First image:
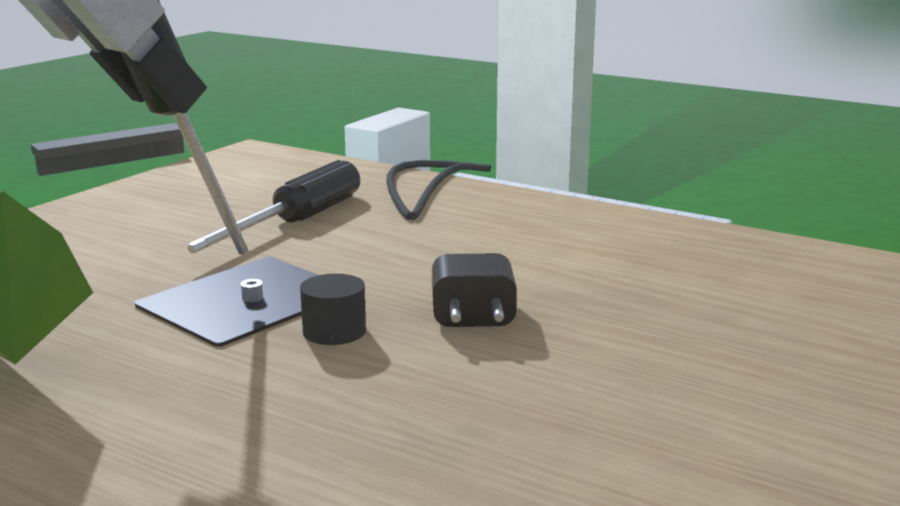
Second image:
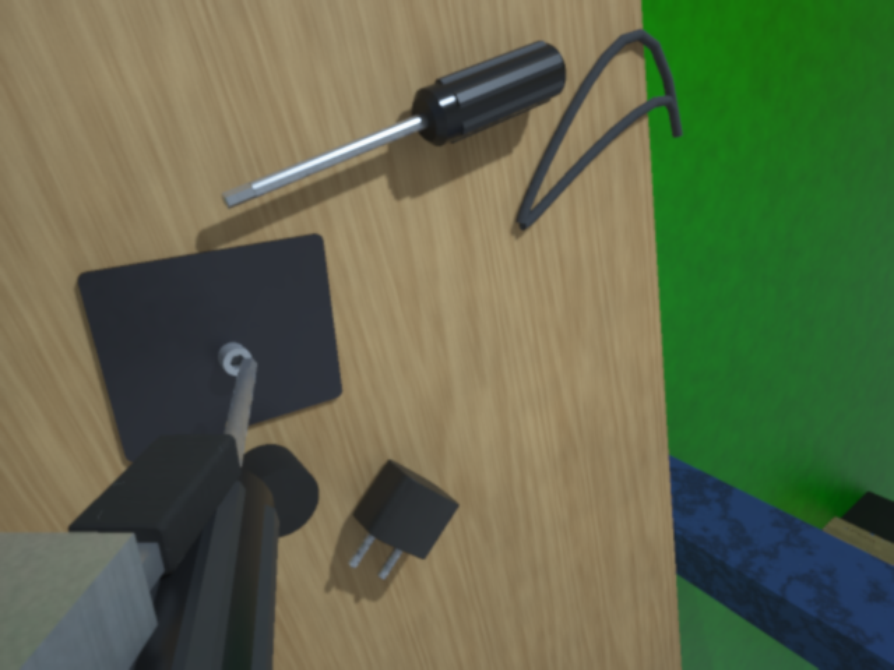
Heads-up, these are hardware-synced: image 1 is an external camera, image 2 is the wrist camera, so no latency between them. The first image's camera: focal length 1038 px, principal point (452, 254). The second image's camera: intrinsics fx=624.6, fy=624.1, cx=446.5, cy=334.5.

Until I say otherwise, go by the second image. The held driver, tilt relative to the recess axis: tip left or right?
Right
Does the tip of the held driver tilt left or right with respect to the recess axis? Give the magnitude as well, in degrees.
Right, 21°
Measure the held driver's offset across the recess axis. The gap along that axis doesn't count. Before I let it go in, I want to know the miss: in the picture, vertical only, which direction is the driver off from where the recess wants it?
Up
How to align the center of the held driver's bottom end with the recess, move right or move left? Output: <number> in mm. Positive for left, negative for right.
0
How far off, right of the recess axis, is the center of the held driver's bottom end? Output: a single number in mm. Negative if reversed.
0
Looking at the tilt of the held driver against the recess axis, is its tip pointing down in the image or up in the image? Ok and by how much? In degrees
Up, 1°
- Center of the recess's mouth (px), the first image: (251, 283)
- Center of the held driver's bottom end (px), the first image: (243, 251)
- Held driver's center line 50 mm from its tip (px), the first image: (203, 166)
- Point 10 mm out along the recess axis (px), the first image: (250, 263)
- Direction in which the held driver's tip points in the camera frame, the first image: [0.25, 0.78, 0.58]
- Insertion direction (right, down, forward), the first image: [0.00, 0.93, 0.36]
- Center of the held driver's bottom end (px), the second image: (248, 364)
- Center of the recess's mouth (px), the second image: (238, 362)
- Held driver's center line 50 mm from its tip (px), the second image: (235, 434)
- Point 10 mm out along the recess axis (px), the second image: (246, 370)
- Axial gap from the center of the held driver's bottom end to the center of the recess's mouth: 15 mm
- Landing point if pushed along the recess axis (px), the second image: (235, 351)
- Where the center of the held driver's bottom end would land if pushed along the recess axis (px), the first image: (245, 280)
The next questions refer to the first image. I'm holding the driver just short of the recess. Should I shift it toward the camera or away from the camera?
I should shift it toward the camera.
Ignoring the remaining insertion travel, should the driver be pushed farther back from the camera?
No.
